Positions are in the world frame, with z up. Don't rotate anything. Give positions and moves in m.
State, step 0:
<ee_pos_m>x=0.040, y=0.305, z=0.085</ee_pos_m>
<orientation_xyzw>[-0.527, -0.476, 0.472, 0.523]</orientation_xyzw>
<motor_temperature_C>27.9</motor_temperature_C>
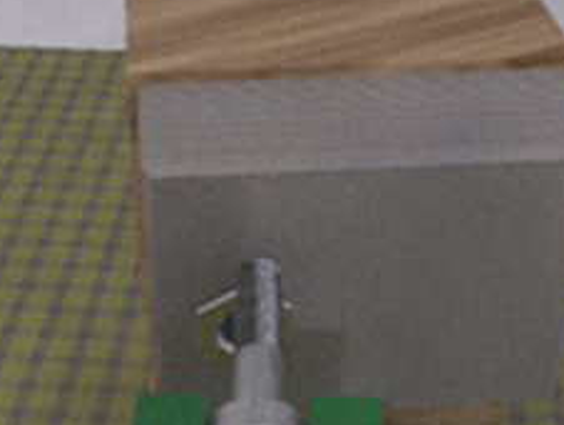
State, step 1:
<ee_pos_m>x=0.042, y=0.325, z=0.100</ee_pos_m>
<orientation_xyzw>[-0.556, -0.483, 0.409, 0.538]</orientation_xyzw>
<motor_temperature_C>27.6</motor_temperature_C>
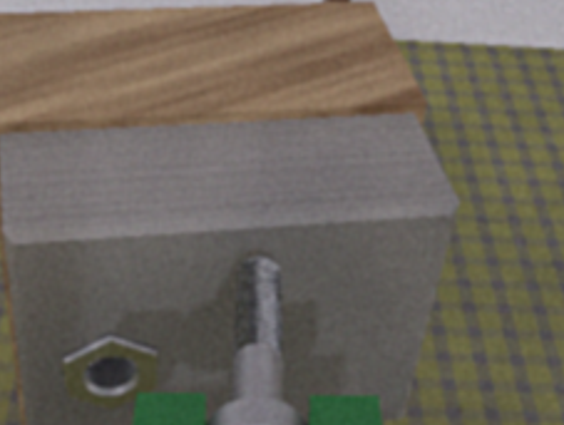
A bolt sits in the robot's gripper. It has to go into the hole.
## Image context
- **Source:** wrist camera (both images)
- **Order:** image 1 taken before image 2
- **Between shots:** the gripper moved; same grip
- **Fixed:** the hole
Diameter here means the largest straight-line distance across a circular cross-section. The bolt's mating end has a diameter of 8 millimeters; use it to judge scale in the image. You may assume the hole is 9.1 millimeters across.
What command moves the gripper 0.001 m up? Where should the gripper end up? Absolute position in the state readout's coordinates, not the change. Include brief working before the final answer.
Now at x=0.042, y=0.325, z=0.100
Move by x=0.000, y=0.000, z=0.001
x: 0.042 + 0.000 = 0.042
y: 0.325 + 0.000 = 0.325
z: 0.100 + 0.001 = 0.101
So: x=0.042, y=0.325, z=0.101
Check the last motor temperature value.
27.6 C
